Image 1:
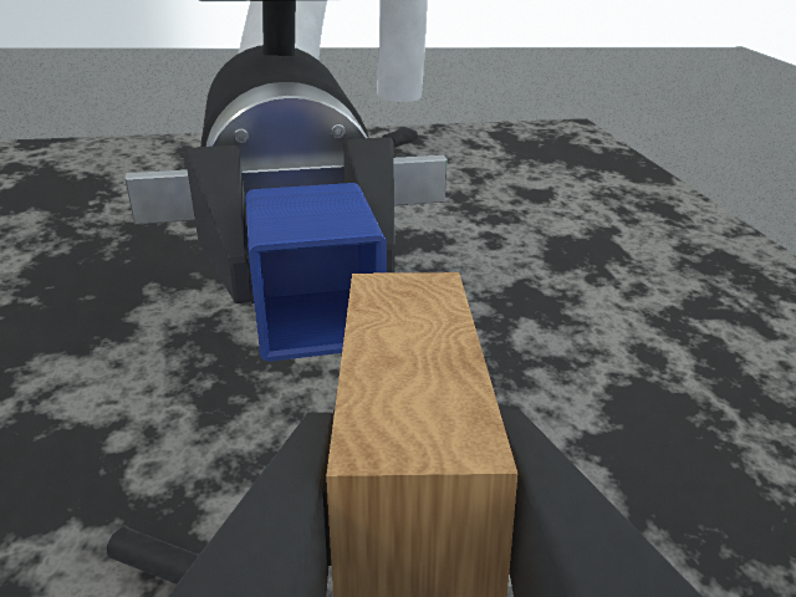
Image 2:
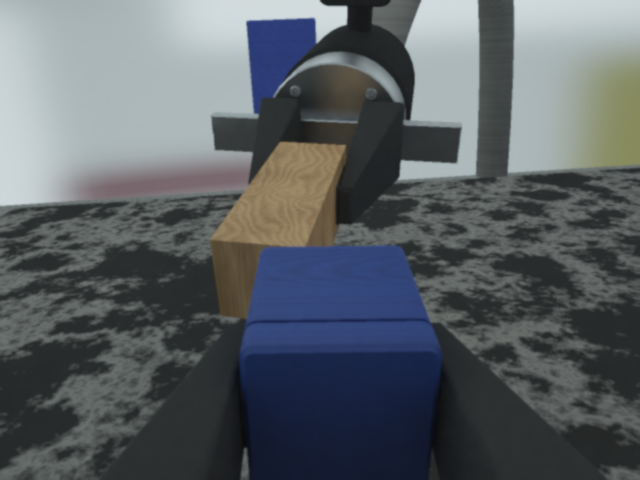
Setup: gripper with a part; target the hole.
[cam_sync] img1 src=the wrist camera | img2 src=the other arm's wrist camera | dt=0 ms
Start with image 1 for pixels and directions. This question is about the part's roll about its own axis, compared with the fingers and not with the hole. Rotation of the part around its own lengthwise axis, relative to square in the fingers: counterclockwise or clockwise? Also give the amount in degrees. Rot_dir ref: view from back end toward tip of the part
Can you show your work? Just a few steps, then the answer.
Across its tip, its midline runs from (353, 321) to (457, 320)
Square in the fingers, that would run from (353, 321) to (457, 320)
So it's rolled about 0°
Final answer: 0°

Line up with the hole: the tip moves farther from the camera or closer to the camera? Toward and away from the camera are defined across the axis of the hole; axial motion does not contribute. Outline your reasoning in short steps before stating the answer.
Image 1: tip at (405, 321), hole at (322, 300)
Image 2: tip at (260, 284), hole at (332, 308)
Let g be the gap along the axis, d the offset away from image 1's camera, and s the offset to the right in image 1
s ≈ 18.0 mm
In image 1 it looks 9.6 mm out along the axis: 0.5 g + 0.86 d - 0.09 s = 9.6
In image 2 it looks 7.9 mm out along the axis: 0.52 g - 0.81 d + 0.28 s = 7.9
Solving: g = 13.6 mm, d = 5.2 mm
Final answer: closer

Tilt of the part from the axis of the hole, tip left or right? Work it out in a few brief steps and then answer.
Tip at (405, 321)
50 mm back along its center line: (414, 445)
If it were straight, that would be at (469, 466)
The difference has a component of 46.2 px left
At about 5.7 px/mm, that's 46.2 / 5.7 = 8.1 mm
Its back end leans asin(8.1 / 50) = 9° that way, so its tip points right
Final answer: right

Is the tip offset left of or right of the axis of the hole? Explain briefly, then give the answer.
Tip at (405, 321), hole at (322, 300)
Gap along the axis ≈ 13.5 mm
Pushed straight in, it lands at (393, 294)
Its miss has a component of 70.0 px right
Scale that way ≈ 3.89 px/mm
Offset = 70.0 / 3.89 = 18.0 mm
Final answer: right

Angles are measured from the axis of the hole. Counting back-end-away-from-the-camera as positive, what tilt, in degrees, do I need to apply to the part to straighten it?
9 degrees

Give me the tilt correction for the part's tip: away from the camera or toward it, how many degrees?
Toward the camera, 9°
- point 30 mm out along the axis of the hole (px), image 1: (338, 368)
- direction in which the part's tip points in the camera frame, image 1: [-0.02, -0.40, 0.92]
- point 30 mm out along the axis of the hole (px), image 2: (328, 255)
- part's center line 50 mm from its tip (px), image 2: (300, 201)
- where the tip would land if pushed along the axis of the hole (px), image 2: (255, 310)

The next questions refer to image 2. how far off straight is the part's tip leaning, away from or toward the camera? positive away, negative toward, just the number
+8°
